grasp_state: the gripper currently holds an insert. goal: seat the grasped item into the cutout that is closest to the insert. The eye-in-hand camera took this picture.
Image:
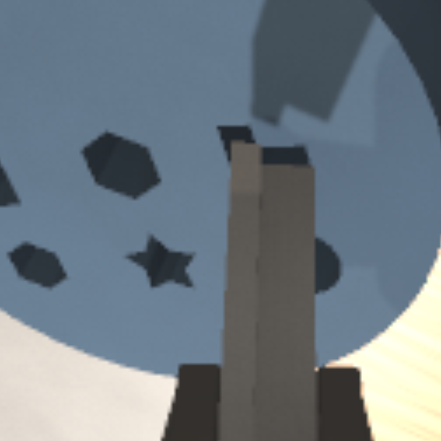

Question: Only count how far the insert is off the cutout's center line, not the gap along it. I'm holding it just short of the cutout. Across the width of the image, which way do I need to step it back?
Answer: To the left.
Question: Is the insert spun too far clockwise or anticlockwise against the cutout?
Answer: clockwise
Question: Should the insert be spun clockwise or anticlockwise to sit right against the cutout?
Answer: anticlockwise
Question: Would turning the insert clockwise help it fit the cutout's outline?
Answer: No.
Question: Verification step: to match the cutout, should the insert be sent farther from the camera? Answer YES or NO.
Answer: YES
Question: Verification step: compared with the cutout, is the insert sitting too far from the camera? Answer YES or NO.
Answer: NO
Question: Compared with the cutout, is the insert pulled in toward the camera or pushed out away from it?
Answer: Pulled in
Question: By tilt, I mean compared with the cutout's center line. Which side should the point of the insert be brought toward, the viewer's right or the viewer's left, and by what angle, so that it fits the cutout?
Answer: The viewer's right, 14°
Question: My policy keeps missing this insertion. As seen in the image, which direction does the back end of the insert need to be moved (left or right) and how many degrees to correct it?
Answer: Left, 14 degrees
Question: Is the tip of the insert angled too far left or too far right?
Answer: Too far left
